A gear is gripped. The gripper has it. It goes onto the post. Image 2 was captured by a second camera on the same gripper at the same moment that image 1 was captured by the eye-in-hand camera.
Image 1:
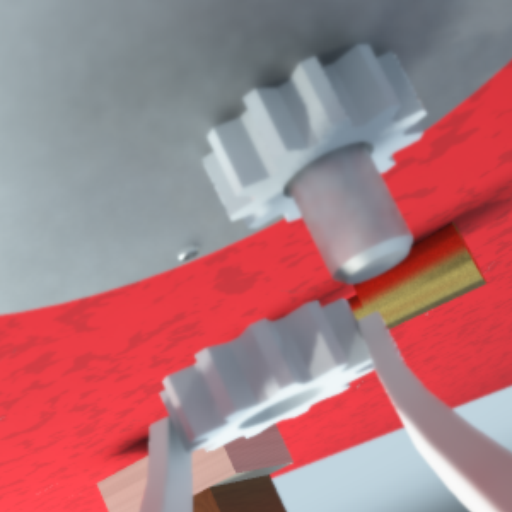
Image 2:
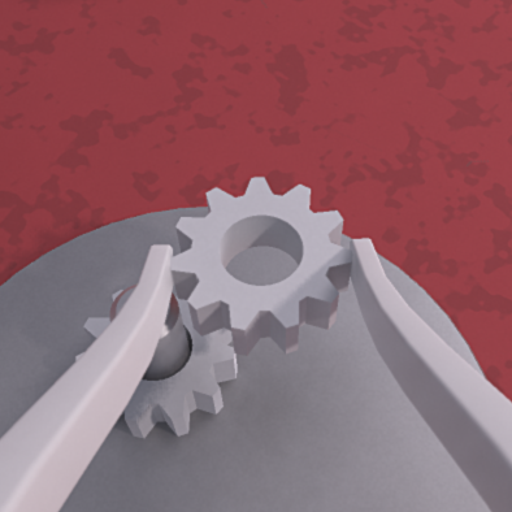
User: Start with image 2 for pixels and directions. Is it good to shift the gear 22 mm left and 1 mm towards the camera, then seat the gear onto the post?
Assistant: Yes. It's already straight, so go ahead.
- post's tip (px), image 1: (377, 267)
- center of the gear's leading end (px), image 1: (253, 349)
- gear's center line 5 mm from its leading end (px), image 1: (267, 378)
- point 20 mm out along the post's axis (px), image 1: (440, 392)
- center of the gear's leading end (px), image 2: (262, 279)
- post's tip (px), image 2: (143, 308)
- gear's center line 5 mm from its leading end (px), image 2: (262, 264)
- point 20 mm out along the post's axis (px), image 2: (123, 247)
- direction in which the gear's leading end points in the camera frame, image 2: [-0.03, 0.50, 0.87]
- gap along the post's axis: 1 mm
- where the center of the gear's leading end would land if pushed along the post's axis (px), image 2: (262, 283)
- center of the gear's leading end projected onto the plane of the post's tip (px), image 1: (249, 340)
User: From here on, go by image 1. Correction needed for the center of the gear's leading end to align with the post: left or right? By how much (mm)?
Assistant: right, 21 mm
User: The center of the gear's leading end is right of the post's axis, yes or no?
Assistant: no
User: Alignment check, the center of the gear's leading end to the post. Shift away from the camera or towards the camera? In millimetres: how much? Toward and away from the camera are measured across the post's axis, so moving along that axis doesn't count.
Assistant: towards, 6 mm
